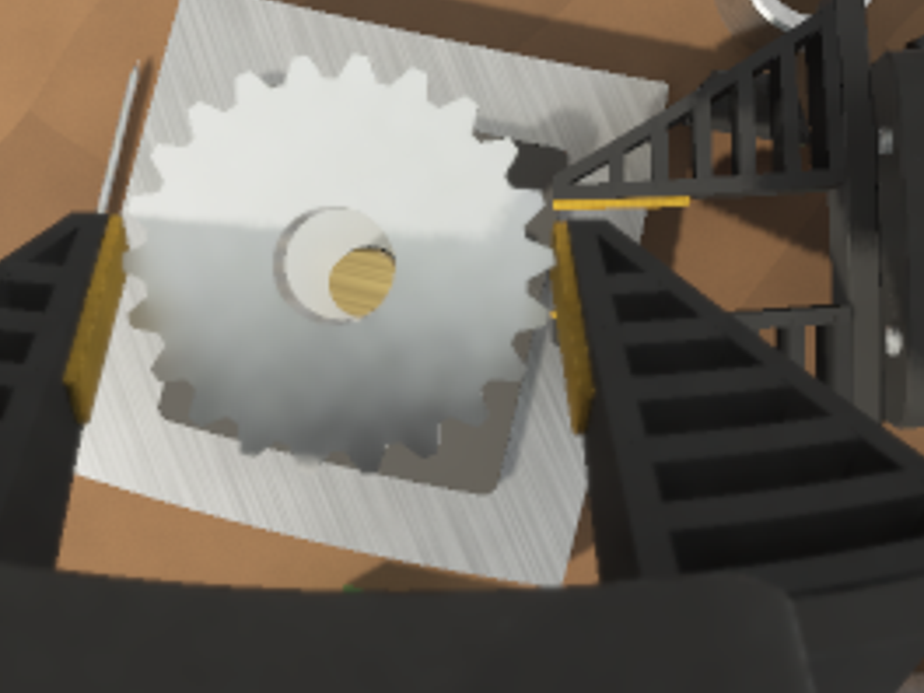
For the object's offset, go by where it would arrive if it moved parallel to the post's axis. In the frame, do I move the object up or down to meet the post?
down
